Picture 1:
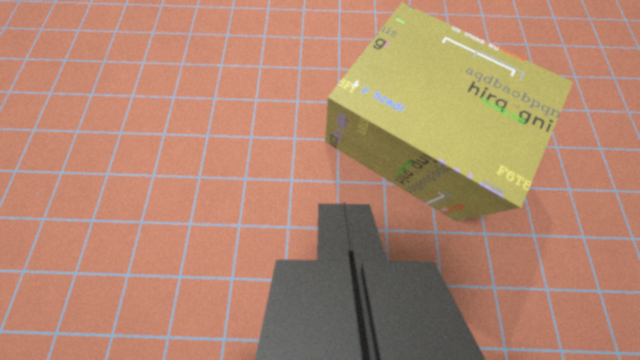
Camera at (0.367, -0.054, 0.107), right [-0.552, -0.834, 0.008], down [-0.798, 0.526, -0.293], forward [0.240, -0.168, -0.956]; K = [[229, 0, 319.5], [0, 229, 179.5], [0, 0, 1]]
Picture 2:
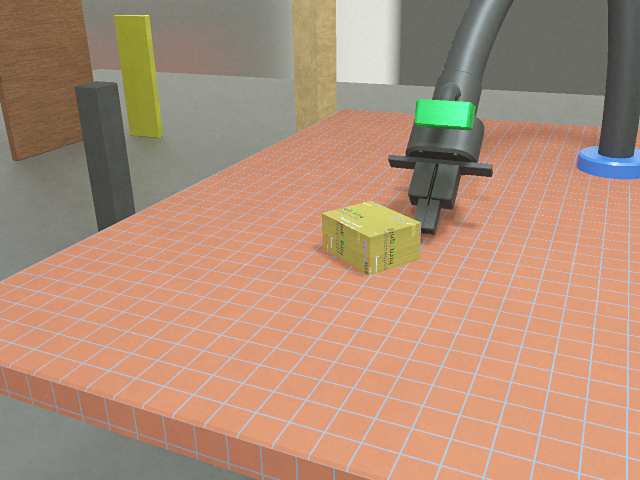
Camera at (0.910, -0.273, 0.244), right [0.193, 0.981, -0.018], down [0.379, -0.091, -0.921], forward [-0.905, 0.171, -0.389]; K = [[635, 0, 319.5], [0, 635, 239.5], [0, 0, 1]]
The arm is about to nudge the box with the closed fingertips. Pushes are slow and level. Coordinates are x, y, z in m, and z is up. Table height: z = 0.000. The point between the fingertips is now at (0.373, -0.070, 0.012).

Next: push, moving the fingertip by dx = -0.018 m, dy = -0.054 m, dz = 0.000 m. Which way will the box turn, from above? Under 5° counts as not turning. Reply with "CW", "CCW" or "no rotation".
CCW
